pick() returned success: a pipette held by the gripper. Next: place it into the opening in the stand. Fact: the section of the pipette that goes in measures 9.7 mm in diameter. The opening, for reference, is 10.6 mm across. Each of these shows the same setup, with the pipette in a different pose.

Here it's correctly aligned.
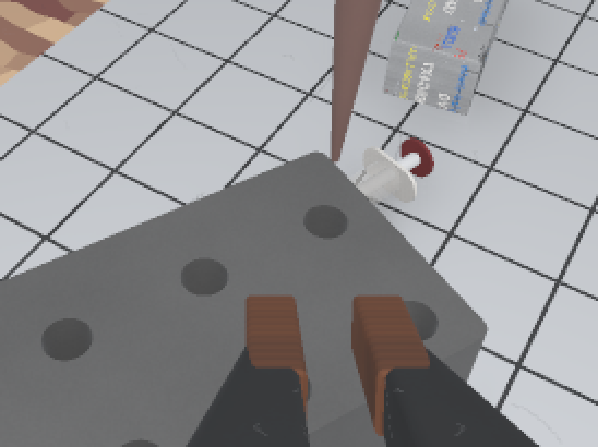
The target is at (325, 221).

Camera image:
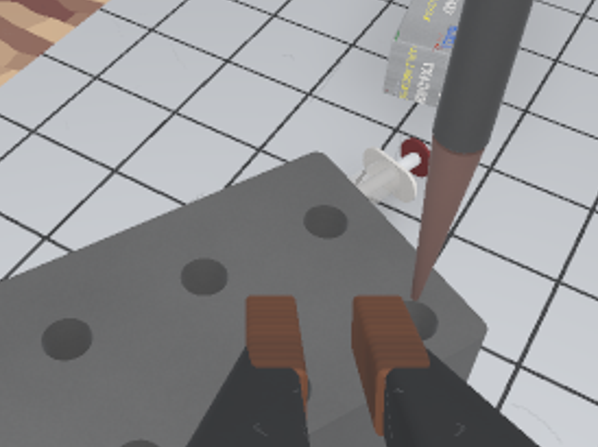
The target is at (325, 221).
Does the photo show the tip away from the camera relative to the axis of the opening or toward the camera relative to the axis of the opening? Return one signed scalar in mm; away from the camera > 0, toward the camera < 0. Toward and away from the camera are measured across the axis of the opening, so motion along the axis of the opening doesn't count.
-17.5

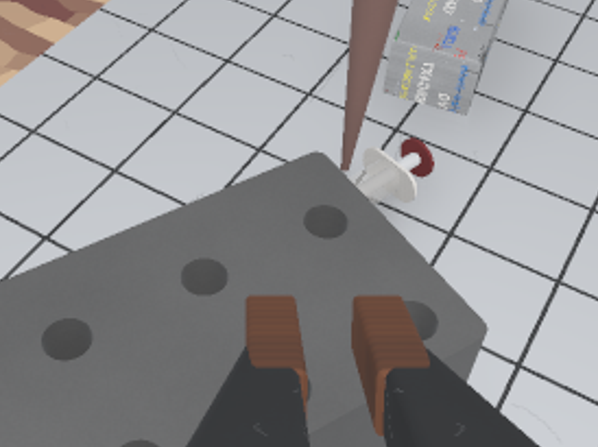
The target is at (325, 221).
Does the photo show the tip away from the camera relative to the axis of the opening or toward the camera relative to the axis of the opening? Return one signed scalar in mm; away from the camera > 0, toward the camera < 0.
8.2

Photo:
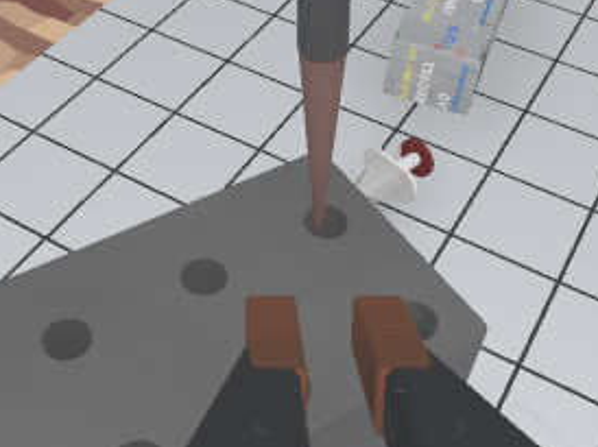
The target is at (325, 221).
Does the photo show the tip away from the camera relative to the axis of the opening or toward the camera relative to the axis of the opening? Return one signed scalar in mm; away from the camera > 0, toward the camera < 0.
-1.9

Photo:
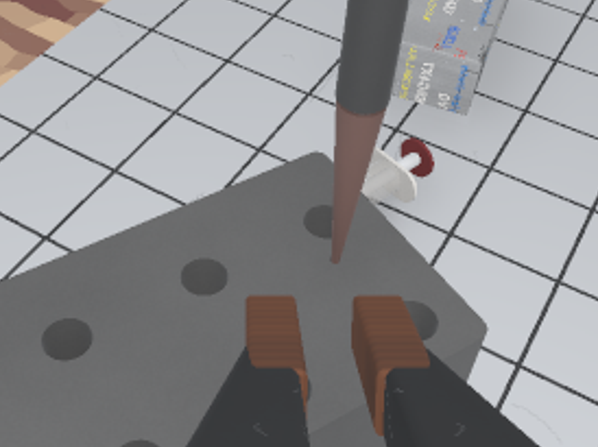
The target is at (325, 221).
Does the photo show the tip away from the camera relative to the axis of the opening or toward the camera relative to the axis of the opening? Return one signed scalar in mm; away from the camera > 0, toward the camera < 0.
-12.5

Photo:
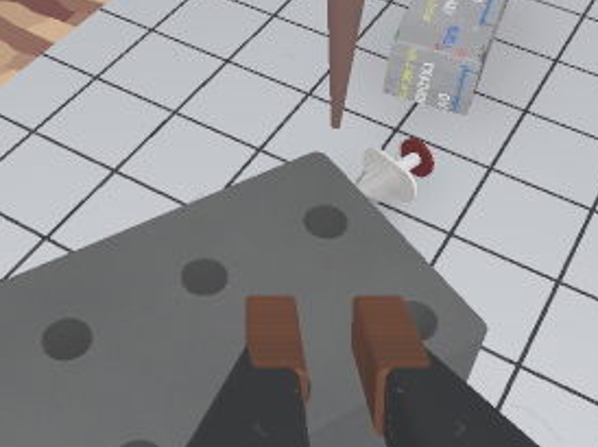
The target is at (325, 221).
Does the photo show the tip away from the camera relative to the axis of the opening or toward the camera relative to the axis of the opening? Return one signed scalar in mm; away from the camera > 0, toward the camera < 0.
2.0

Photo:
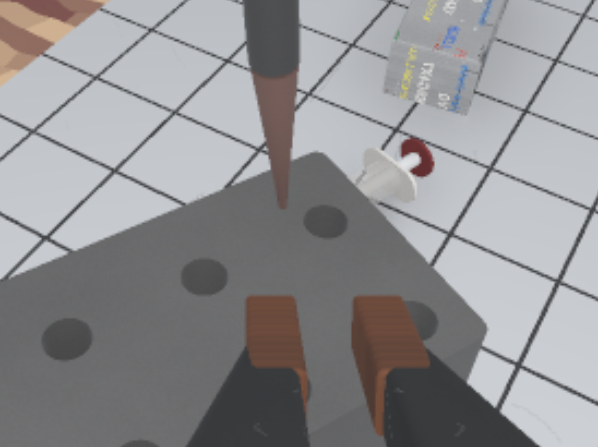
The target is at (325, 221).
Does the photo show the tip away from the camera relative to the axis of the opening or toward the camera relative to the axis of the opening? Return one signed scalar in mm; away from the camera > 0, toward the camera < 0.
2.2
